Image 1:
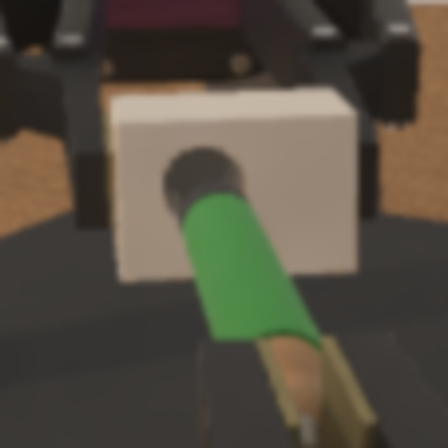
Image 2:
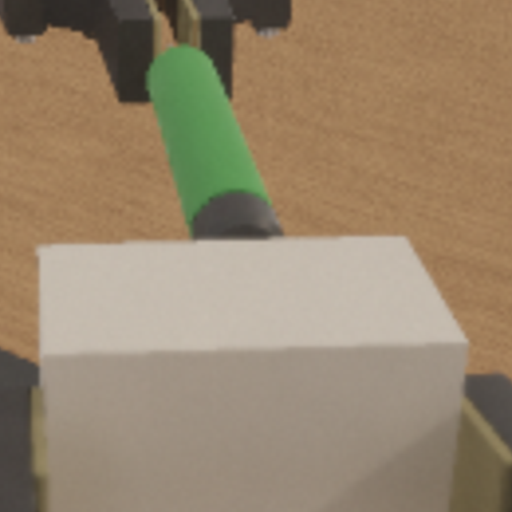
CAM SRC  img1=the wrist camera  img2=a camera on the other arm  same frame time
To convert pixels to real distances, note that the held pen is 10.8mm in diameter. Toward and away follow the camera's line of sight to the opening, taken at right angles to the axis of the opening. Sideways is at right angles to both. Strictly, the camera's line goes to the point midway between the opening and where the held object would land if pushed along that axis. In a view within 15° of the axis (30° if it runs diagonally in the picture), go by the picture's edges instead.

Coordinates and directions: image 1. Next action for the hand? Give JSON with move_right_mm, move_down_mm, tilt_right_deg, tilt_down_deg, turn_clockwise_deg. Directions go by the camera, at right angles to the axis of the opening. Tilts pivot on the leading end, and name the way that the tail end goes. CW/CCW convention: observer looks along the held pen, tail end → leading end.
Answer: {"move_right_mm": 0.0, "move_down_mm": -0.2, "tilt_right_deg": 0, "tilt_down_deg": 0, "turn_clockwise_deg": 0}
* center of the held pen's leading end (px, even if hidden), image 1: [214, 216]
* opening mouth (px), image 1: [203, 186]
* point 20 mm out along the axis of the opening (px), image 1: [215, 217]
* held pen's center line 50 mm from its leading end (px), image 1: [258, 322]
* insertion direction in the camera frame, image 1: [-0.04, -0.25, 0.97]
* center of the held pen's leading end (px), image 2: [244, 259]
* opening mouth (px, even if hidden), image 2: [269, 331]
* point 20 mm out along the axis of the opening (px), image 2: [242, 254]
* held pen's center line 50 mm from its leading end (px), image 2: [195, 119]
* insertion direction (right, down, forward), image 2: [0.03, 0.45, -0.89]
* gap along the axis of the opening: 19 mm
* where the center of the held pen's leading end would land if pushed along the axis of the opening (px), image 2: [269, 332]
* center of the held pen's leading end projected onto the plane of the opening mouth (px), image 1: [203, 187]
